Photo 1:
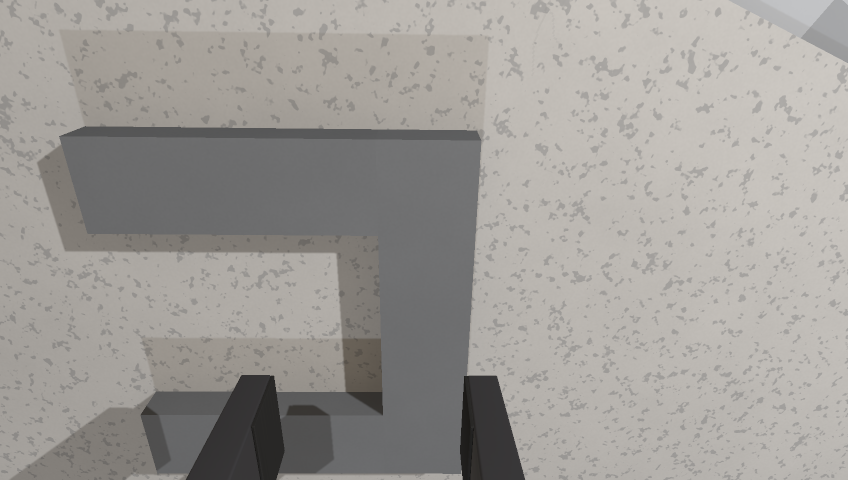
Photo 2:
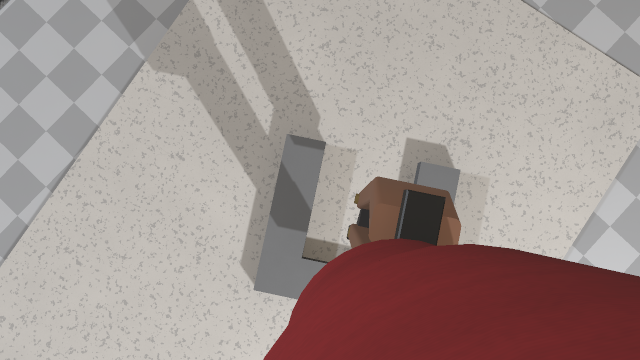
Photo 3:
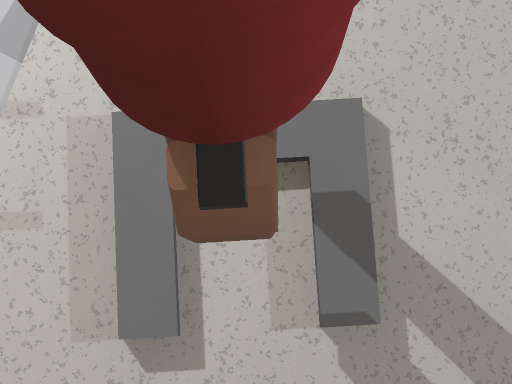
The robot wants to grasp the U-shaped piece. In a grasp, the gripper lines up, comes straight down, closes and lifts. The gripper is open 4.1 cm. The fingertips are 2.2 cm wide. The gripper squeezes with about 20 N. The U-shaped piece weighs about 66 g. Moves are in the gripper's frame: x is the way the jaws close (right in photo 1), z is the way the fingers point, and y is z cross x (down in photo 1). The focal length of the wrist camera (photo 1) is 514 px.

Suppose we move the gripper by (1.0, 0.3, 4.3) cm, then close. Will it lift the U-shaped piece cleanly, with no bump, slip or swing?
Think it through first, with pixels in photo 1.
Open fingertips: (349, 317) and (484, 318)
Their height above the table: 0.2 cm
Way in: clear.
The fingers overlap it by 0.8 cm from their tips.
Width at the pads: 2.5 cm
Once gripped, the pads press on it head-on.
Weight: about 66 g
Center of mass: (327, 322), 2.9 cm horizontally from the middle of where it's gripped
The pads can hold that.
Answer: Yes.
